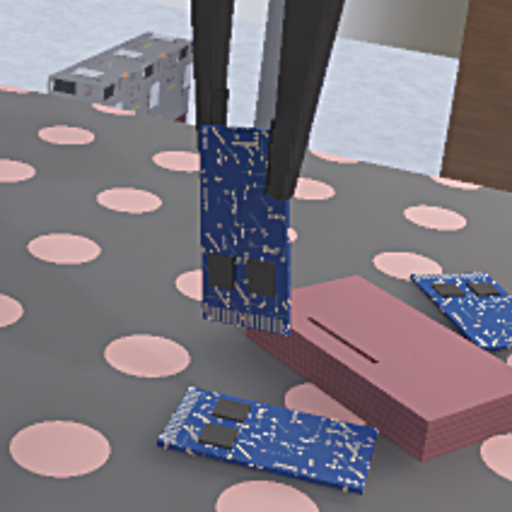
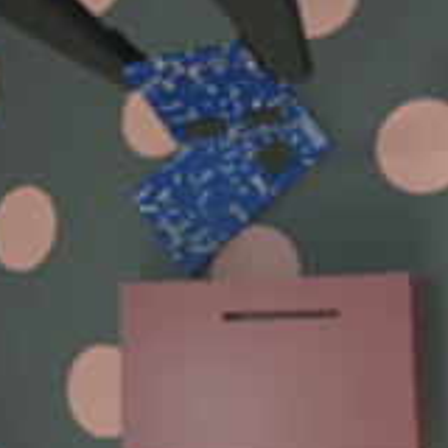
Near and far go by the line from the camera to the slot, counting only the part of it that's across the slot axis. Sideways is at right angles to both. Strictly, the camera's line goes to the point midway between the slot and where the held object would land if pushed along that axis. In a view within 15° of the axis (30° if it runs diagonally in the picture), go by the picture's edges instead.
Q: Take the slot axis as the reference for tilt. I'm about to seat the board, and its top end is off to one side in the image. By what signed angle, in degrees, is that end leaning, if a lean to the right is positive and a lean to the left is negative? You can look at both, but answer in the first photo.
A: -8.4°

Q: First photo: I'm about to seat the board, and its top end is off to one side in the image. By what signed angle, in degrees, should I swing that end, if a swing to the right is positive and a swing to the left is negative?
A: 8.4°

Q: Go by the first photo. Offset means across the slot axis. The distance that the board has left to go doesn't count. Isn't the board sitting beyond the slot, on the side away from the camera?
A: No

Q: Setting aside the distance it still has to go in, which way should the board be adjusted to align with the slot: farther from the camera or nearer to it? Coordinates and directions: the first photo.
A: Farther

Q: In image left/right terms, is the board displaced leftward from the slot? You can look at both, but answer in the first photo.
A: Yes

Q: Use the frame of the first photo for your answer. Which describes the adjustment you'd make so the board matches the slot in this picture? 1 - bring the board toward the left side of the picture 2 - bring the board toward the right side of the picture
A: 2

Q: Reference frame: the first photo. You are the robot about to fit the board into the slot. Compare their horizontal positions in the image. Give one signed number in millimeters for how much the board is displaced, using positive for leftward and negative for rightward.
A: +27.2 mm

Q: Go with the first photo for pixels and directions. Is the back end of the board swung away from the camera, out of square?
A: Yes
